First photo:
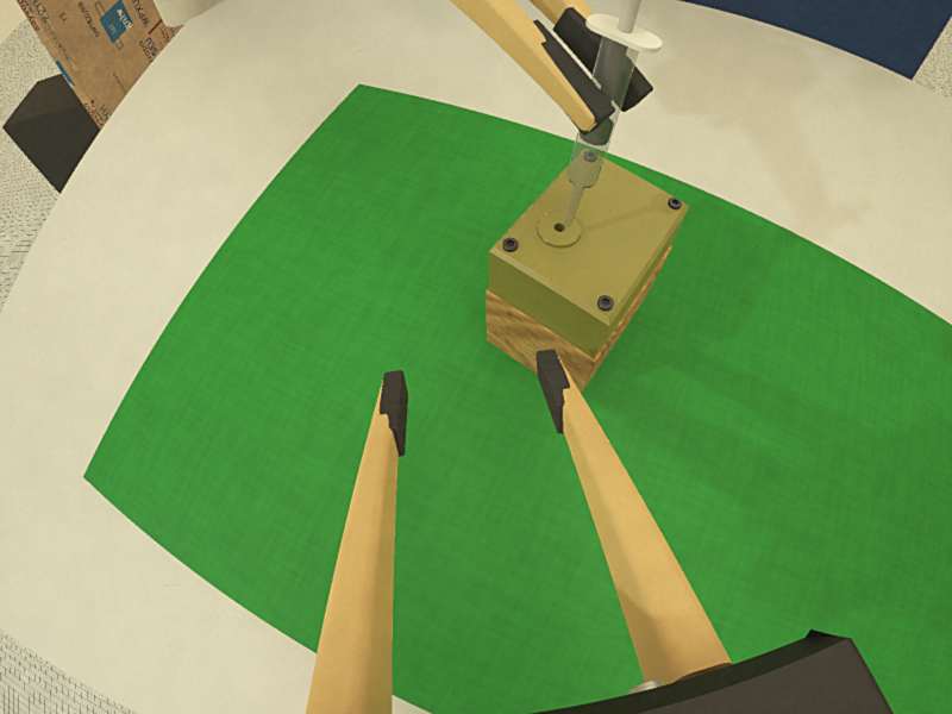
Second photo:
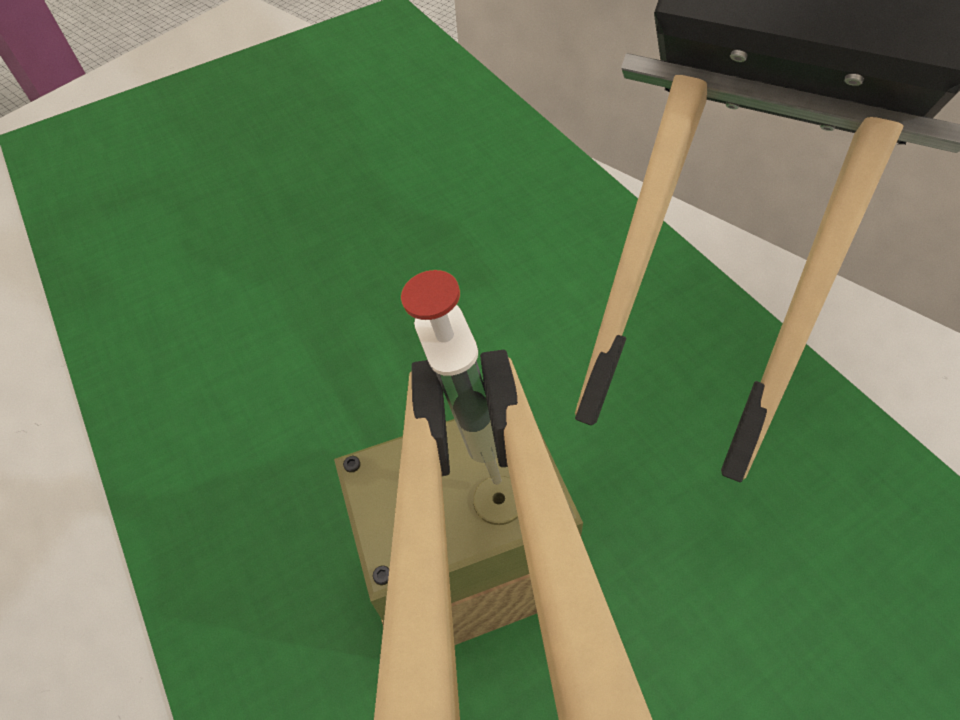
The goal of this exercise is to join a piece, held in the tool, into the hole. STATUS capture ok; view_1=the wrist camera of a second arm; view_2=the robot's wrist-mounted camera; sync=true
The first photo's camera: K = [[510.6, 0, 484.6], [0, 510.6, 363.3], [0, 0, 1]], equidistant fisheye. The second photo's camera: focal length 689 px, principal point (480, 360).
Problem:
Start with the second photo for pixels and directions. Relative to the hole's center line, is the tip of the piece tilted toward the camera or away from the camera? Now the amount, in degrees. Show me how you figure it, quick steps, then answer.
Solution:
If it were straight, the piece would be seen about 26° from end-on
It's seen about 26° from end-on
Its upper end leans 26 - 26 = 0°
So: 0 deg
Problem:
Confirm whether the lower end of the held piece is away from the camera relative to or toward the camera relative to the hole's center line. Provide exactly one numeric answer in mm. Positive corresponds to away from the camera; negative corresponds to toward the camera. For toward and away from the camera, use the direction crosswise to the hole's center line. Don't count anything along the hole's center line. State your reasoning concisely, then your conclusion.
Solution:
The second photo: tip at (496, 480), hole at (498, 498)
The first photo: tip at (567, 223), hole at (559, 227)
Let g be the gap along the axis, d the offset away from the second photo's camera, and s the offset to the right in the second photo
s ≈ -0.1 mm
In the second photo it looks 5.6 mm out along the axis: 0.41 g + 0.91 d = 5.6
In the first photo it looks 1.9 mm out along the axis: 0.62 g - 0.5 d - 0.6 s = 1.9
Solving: g = 5.8 mm, d = 3.5 mm
So: 3.5
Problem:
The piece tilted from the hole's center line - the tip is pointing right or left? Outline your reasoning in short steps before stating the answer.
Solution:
Tip at (496, 480)
50 mm back along its center line: (467, 398)
If it were straight, that would be at (489, 394)
The difference has a component of 22.1 px left
At about 3.9 px/mm, that's 22.1 / 3.9 = 5.7 mm
Its upper end leans asin(5.7 / 50) = 7° that way, so its tip points right
So: right
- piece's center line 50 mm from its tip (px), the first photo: (601, 111)
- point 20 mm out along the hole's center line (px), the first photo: (566, 192)
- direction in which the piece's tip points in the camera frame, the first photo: [-0.07, 0.45, 0.89]
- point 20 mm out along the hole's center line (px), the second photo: (496, 469)
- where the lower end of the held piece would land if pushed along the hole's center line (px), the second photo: (497, 488)
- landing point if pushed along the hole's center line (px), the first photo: (565, 233)
